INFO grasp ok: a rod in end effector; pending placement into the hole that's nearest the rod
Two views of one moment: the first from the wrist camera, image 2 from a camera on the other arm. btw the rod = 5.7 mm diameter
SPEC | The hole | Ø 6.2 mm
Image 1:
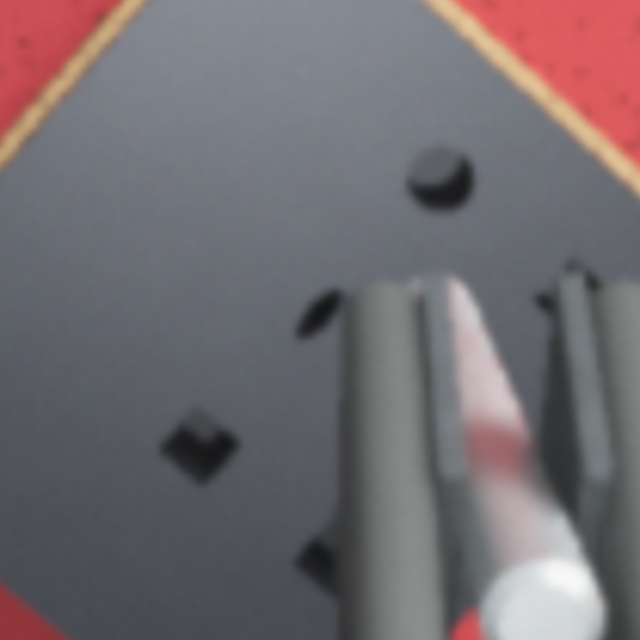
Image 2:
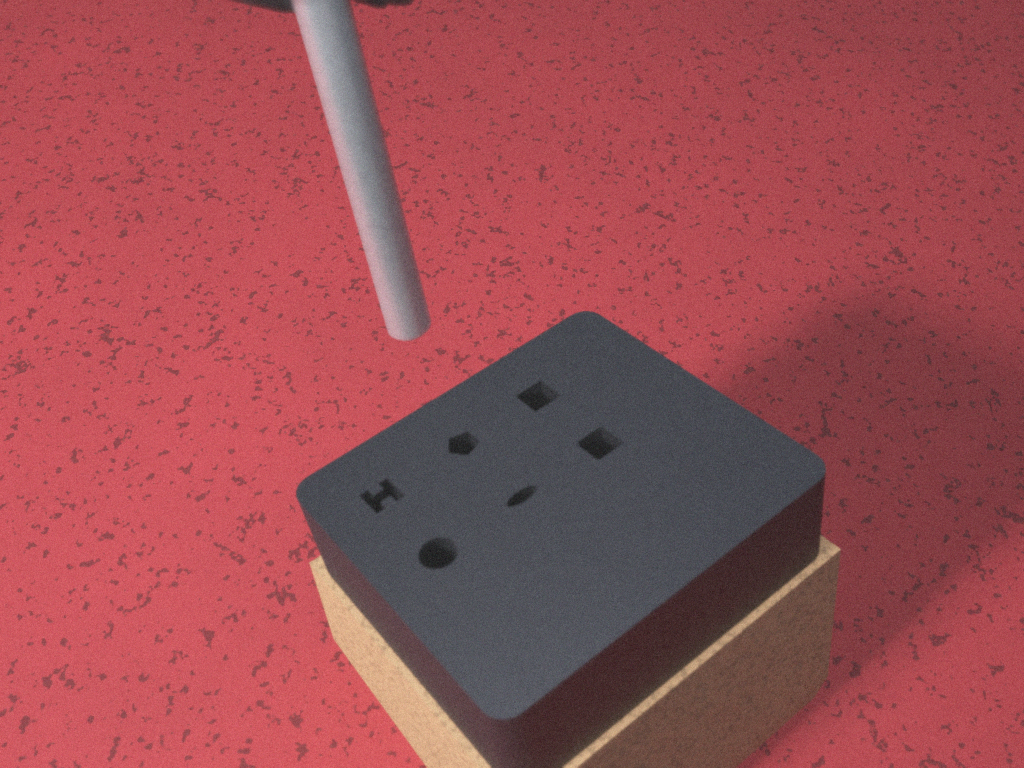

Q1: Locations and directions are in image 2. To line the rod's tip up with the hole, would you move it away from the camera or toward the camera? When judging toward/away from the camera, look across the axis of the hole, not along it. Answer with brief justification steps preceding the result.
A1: Tip at [410, 330], hole at [438, 553]
Gap along the axis ≈ 41.9 mm
Pushed straight in, it lands at [466, 536]
Its miss has a component of 7.8 px away from the camera
Scale that way ≈ 4.91 px/mm
Offset = 7.8 / 4.91 = 1.6 mm
Answer: toward
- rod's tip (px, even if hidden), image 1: [432, 310]
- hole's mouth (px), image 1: [441, 179]
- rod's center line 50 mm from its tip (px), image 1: [496, 491]
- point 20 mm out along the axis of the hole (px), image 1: [458, 215]
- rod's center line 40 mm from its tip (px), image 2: [331, 36]
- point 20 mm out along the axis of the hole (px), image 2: [411, 464]
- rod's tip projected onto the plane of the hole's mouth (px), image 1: [400, 218]
